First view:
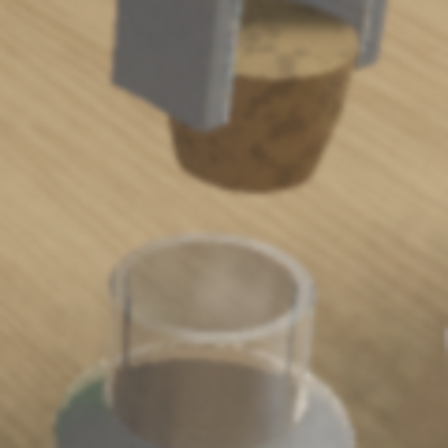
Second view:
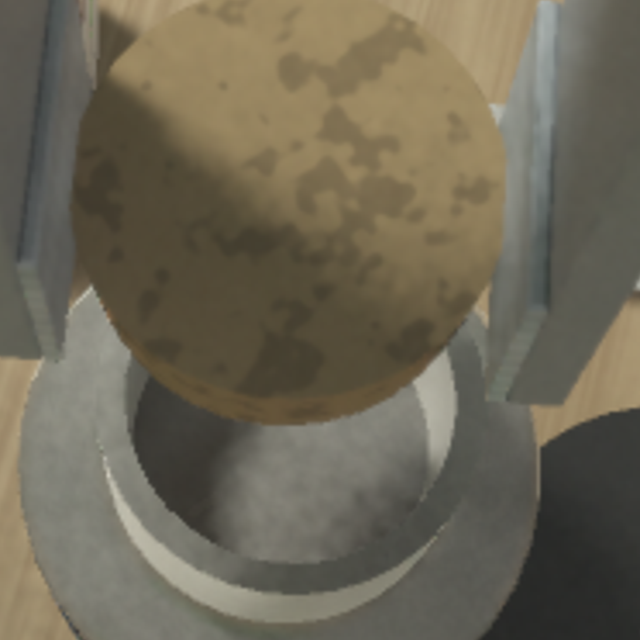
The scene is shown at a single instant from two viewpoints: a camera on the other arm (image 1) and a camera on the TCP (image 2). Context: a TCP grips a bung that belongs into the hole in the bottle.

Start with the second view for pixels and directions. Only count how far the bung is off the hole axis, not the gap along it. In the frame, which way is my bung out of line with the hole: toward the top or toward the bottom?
top

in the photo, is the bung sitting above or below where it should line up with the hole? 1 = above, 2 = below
1

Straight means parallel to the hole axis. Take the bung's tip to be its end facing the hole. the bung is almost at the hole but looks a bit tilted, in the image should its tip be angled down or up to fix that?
its tip should be angled up.

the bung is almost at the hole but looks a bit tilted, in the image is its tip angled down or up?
its tip is angled down.
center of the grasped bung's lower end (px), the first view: (245, 157)
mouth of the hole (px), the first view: (211, 285)
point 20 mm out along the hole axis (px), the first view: (218, 182)
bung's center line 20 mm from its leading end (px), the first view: (259, 45)
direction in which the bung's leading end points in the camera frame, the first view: [-0.04, 0.83, 0.55]
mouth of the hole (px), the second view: (289, 397)
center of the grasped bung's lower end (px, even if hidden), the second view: (279, 281)
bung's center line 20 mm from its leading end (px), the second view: (286, 194)
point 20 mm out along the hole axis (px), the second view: (299, 345)
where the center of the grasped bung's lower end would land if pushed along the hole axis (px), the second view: (268, 355)
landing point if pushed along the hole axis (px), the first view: (235, 289)

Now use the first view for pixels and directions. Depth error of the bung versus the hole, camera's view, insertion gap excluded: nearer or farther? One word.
nearer

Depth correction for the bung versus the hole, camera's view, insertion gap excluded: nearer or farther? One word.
farther

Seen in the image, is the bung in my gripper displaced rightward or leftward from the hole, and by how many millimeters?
Rightward, 4 mm

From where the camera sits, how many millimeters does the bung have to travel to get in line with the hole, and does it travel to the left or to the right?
4 mm, to the left
